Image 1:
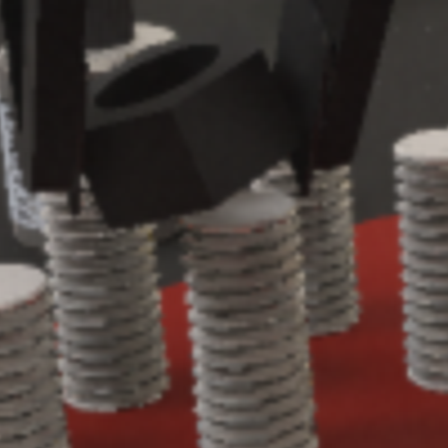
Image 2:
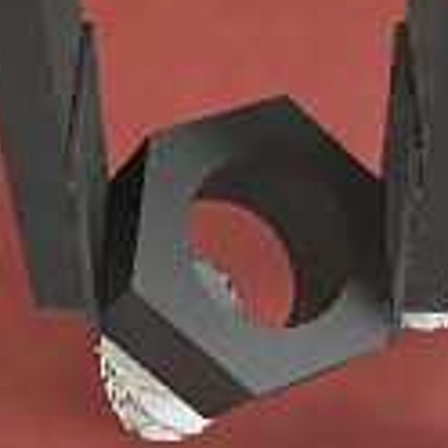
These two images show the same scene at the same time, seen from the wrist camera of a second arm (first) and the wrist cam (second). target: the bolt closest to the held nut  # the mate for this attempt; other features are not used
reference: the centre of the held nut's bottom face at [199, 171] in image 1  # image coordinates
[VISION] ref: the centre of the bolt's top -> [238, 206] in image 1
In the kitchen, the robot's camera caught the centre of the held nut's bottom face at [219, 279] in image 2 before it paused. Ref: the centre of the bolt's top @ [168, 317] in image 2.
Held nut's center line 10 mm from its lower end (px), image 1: [167, 101]
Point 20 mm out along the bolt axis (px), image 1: [225, 53]
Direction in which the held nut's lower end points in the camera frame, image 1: [0.37, 0.86, 0.37]
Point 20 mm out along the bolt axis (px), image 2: [169, 263]
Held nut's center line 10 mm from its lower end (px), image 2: [256, 251]
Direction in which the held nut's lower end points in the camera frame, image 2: [-0.38, 0.19, 0.91]
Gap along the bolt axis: 6 mm
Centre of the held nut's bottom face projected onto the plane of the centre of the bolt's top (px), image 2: [216, 294]
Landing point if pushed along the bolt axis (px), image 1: [203, 217]

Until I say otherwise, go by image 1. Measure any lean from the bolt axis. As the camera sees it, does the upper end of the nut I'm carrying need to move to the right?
Yes

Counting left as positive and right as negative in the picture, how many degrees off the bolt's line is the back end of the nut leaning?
18°

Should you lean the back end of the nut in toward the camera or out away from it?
away

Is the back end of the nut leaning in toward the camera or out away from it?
toward

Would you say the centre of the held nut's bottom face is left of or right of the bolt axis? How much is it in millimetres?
Left, 4 mm

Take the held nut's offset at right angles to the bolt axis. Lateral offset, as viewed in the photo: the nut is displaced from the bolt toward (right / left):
Left

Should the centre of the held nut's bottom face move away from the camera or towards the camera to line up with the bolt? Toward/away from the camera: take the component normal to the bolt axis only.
Away

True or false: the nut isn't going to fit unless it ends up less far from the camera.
False
